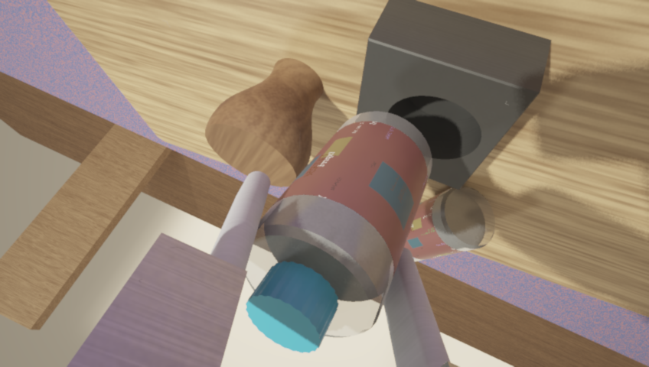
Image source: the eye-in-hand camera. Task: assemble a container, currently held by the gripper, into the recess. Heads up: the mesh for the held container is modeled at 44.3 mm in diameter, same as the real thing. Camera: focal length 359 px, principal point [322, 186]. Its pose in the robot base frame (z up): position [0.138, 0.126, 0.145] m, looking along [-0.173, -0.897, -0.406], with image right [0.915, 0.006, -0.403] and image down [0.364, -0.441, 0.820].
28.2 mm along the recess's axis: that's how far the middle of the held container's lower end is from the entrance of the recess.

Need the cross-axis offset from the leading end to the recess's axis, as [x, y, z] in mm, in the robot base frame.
[16.7, -7.1, 0.0]

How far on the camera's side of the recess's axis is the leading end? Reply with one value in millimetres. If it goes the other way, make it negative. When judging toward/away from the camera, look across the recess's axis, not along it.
7.1

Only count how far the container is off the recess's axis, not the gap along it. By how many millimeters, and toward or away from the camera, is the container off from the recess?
7.1 mm toward the camera.

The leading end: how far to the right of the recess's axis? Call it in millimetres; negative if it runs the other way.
-16.7

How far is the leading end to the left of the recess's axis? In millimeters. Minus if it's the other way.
16.7

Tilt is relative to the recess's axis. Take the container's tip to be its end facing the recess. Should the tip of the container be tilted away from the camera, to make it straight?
No

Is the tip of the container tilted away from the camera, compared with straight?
Yes

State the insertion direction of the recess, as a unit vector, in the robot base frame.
[0.00, 0.00, -1.00]

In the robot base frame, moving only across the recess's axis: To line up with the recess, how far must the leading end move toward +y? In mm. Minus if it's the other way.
-7.1

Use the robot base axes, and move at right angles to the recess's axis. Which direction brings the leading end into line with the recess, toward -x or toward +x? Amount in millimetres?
+x, 16.7 mm
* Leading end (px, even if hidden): [381, 156]
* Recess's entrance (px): [431, 130]
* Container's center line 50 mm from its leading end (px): [339, 227]
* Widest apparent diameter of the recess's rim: 97 px
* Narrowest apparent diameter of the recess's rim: 60 px
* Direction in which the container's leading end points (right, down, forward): [0.41, -0.55, 0.73]
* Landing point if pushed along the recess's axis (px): [401, 109]
